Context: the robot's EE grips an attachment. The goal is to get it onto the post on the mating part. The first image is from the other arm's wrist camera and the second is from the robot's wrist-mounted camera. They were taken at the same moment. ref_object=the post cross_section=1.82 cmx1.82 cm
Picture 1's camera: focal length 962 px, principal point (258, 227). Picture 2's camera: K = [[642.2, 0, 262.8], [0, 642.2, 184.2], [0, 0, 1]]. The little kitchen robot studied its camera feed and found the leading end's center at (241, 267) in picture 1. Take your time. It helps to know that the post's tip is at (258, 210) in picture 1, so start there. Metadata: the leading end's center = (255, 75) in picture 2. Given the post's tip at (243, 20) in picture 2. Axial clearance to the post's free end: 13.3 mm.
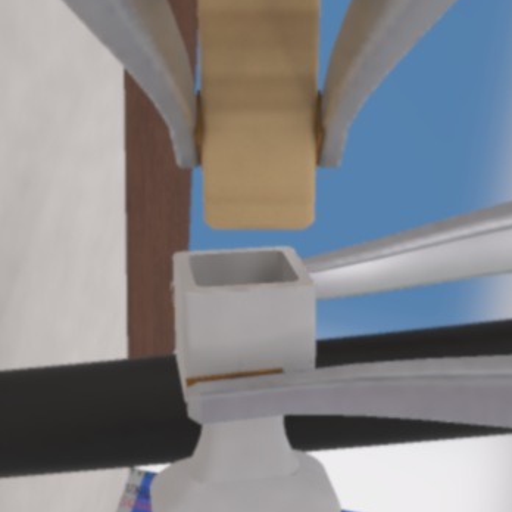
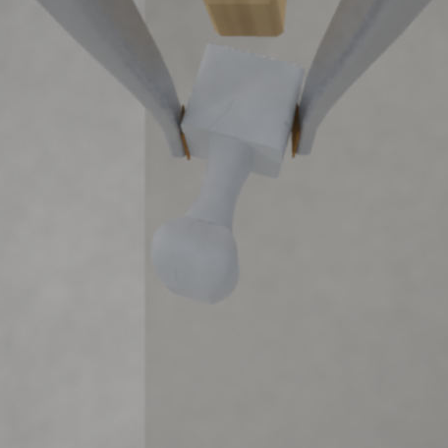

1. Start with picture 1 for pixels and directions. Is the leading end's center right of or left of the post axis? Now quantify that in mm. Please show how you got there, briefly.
Leading end at (241, 267), post at (258, 210)
Gap along the axis ≈ 13.3 mm
Pushed straight on, it lands at (240, 201)
Its miss has a component of 18.1 px left
Scale that way ≈ 5.72 px/mm
Offset = 18.1 / 5.72 = 3.2 mm
Final answer: left, 3.2 mm

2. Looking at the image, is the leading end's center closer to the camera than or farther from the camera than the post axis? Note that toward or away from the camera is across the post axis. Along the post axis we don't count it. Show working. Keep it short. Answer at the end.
Picture 1: leading end at (241, 267), post at (258, 210)
Picture 2: leading end at (255, 75), post at (243, 20)
Let g be the gap along the axis, d the offset away from picture 1's camera, and s the offset to the right in picture 1
s ≈ -3.2 mm
In picture 1 it looks 10.4 mm out along the axis: 0.91 g - 0.42 d = 10.4
In picture 2 it looks 4.5 mm across the axis (right is positive): 0.98 d - 0.22 s = 4.5
Solving: g = 13.2 mm, d = 3.9 mm
Final answer: farther

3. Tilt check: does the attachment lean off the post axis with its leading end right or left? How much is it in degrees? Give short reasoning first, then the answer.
Leading end at (241, 267)
50 mm back along its center line: (243, 508)
If it were straight, that would be at (243, 482)
The difference has a component of 0.8 px right
At about 4.97 px/mm, that's 0.8 / 4.97 = 0.2 mm
Its back end leans asin(0.2 / 50) = 0° that way
Final answer: 0°

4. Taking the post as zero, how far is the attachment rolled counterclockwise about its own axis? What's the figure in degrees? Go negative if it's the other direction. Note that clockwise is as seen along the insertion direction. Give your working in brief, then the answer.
Across its leading end, its midline runs from (177, 271) to (304, 264)
Matched to the post, that would run from (177, 267) to (305, 267)
So it's rolled about 9° clockwise
Final answer: -9

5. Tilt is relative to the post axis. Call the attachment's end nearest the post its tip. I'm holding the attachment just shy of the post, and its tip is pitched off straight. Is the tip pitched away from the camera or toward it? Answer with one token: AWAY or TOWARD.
AWAY

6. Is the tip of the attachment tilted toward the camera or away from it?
away
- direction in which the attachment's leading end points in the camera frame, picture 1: [-0.01, -0.96, -0.28]
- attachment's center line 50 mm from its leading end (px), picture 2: (196, 271)
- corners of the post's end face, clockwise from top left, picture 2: (208, 3), (269, 4), (276, 36), (220, 36)
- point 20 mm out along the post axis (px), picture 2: (234, 94)
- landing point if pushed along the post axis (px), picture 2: (260, 27)

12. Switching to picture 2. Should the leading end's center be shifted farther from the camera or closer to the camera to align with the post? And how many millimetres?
closer, 2.3 mm

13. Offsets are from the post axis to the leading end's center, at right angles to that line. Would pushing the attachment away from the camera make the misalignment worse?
Yes
